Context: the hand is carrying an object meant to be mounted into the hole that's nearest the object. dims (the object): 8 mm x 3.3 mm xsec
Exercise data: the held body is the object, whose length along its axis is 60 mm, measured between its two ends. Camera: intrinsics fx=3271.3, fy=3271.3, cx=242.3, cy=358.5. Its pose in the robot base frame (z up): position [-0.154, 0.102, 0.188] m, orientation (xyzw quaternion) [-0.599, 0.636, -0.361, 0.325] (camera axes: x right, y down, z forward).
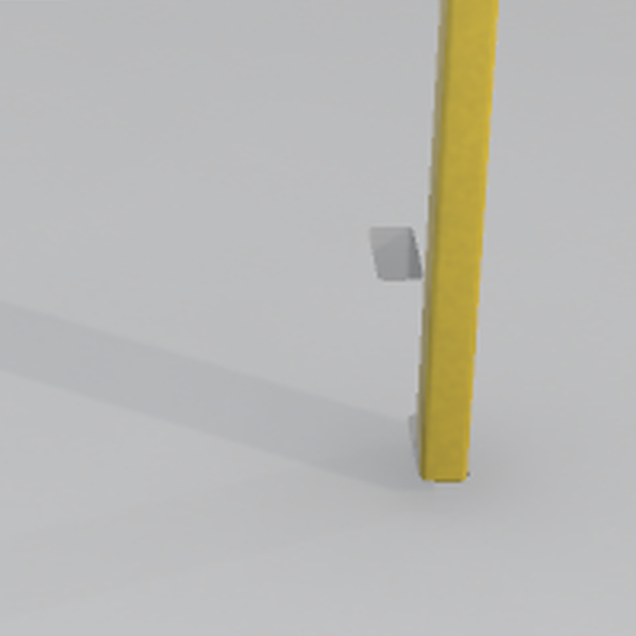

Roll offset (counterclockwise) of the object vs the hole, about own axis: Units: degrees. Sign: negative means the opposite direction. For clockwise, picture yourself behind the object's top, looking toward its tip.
-5
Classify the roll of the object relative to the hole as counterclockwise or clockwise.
clockwise
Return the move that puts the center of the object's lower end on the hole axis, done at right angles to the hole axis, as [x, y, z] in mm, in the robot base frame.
[2.8, -0.2, 0.0]
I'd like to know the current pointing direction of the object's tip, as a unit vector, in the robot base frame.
[0.00, 0.00, -1.00]
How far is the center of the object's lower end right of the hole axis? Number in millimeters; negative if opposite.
+0.3
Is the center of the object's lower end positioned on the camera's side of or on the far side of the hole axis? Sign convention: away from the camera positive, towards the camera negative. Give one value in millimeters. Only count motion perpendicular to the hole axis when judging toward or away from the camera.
-2.8
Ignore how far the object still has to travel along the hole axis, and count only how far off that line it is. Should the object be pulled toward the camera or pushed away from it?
pushed
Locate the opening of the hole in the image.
[437, 445]
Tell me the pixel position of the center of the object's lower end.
[441, 452]
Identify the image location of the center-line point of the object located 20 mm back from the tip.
[456, 199]
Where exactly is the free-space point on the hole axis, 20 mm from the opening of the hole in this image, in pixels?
[453, 196]
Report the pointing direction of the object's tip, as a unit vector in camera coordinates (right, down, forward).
[-0.02, 0.85, 0.53]
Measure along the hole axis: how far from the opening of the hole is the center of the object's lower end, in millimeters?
1.4 mm
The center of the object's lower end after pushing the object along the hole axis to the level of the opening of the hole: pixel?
[440, 468]
